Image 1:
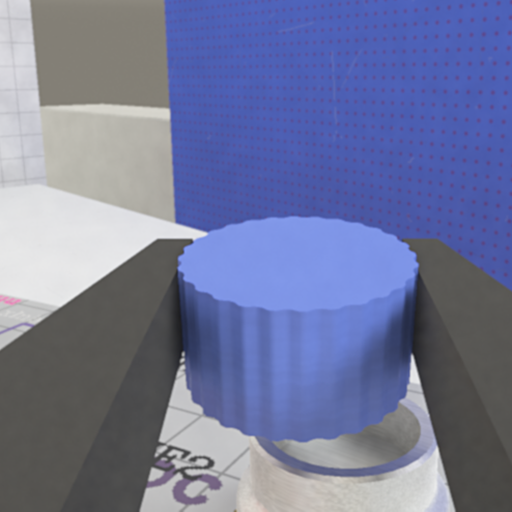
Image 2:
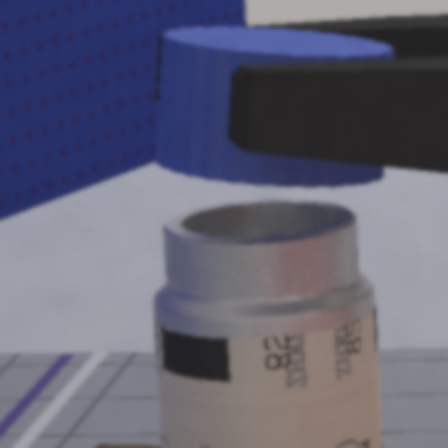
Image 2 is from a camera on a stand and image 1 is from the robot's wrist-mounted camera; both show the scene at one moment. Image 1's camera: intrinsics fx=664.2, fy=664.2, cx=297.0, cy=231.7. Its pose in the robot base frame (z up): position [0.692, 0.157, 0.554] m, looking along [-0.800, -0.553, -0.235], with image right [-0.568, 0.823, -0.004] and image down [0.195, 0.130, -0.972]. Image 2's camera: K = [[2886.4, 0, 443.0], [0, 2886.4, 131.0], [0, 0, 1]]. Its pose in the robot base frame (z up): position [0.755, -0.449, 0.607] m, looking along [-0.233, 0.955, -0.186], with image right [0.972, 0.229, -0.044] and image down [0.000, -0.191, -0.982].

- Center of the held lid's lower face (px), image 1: [297, 370]
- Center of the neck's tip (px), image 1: [343, 423]
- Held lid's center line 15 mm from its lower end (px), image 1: [297, 304]
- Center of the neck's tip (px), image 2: [259, 219]
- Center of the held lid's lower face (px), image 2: [270, 168]
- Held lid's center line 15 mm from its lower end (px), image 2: [274, 93]
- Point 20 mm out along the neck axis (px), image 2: [254, 121]
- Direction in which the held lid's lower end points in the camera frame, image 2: [-0.07, 0.99, 0.14]
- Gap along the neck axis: 12 mm
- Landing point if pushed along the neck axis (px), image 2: [273, 227]
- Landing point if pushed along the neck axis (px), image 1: [297, 423]
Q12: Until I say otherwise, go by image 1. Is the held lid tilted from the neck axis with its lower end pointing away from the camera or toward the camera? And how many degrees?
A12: 7° away
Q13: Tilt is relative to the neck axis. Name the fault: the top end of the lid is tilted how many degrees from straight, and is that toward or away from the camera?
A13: 7 degrees toward the camera
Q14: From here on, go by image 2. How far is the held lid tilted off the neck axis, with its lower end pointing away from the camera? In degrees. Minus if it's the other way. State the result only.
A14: -2
